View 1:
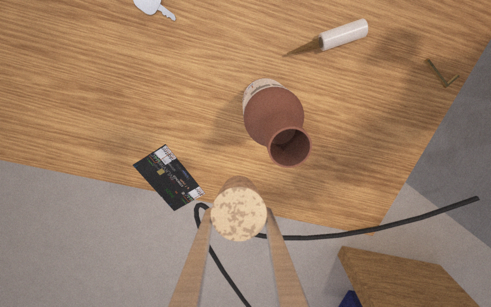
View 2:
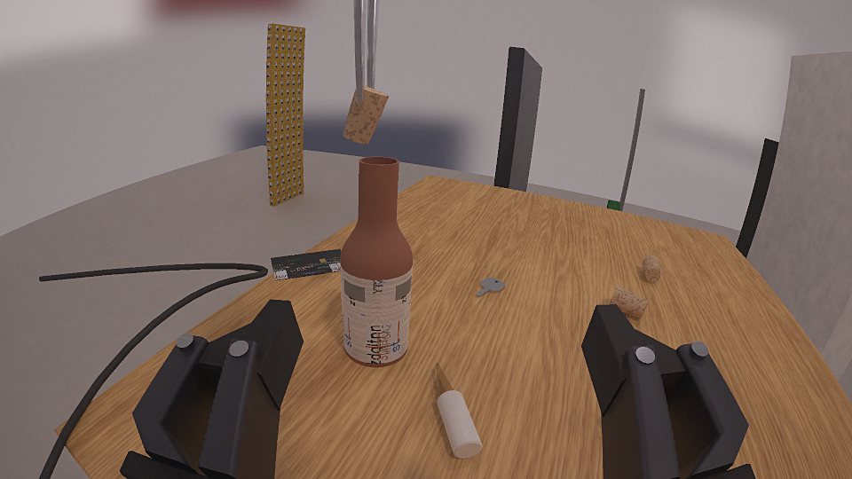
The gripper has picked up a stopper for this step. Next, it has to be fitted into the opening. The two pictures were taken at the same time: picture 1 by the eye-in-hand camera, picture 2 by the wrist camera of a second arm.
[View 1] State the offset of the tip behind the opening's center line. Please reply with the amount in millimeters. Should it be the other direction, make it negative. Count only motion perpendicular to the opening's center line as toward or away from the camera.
17.0
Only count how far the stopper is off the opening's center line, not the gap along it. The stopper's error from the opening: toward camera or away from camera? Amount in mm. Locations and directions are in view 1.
Away from camera, 17.0 mm.
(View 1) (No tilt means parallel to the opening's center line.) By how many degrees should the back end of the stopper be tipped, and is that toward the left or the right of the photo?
4.0°, toward the left.
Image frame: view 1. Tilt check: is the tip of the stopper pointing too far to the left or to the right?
left
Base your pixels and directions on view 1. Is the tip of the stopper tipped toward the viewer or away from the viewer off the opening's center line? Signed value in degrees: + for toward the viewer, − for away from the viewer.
-17.0
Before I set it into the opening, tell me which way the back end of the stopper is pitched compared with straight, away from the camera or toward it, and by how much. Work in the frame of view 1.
Toward the camera by 17.0°
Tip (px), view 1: (238, 192)
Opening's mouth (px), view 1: (290, 148)
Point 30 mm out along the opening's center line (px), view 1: (302, 171)
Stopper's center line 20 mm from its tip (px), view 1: (238, 202)
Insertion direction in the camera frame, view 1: [-0.03, -0.39, 0.92]
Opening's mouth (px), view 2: (379, 160)
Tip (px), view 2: (355, 138)
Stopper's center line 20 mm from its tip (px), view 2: (364, 113)
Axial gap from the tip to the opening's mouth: 8.3 mm
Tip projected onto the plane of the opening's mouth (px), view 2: (355, 150)
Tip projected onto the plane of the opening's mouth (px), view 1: (238, 184)
